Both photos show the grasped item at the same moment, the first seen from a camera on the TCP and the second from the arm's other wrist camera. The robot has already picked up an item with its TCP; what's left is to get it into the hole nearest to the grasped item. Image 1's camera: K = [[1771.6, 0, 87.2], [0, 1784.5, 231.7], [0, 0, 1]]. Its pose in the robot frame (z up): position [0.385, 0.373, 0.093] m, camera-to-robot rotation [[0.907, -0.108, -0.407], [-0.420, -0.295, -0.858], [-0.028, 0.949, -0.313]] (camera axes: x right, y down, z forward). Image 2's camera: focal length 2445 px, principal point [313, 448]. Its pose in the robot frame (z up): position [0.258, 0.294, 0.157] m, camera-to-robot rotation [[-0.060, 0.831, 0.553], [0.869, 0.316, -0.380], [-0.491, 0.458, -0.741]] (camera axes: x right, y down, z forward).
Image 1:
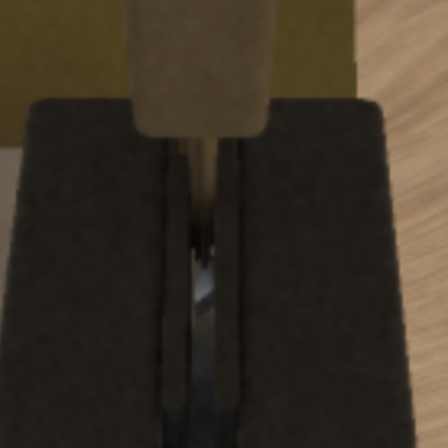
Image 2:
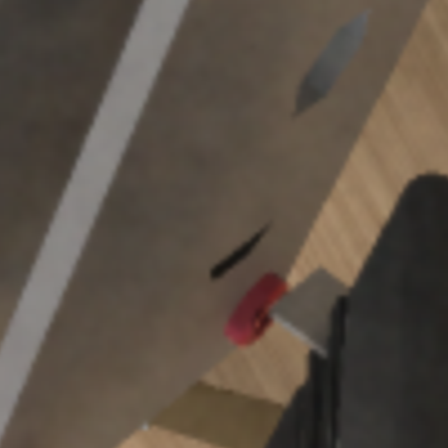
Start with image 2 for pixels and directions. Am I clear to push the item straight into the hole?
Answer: Yes. It's lined up and straight, so guide it straight in.
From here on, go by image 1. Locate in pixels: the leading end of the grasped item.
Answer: [204, 269]
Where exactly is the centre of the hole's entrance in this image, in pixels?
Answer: [206, 281]
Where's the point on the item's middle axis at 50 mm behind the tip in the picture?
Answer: [201, 25]
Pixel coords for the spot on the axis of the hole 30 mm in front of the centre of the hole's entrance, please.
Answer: [205, 162]
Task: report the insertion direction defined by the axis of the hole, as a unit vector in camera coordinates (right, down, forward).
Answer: [0.07, 0.31, 0.95]
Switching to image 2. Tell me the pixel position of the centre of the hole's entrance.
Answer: [236, 256]
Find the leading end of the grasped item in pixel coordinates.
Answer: [290, 294]
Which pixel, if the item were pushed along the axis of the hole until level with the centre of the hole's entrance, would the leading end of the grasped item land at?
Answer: [236, 255]
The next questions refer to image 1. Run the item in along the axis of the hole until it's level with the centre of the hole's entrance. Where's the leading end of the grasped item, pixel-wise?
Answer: [204, 282]
